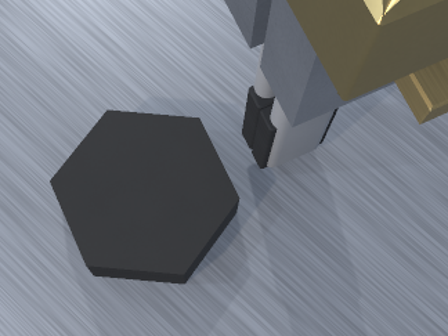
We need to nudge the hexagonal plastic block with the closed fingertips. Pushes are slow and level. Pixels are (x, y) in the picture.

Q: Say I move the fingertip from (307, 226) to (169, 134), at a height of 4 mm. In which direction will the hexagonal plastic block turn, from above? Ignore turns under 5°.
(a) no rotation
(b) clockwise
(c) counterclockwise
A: c
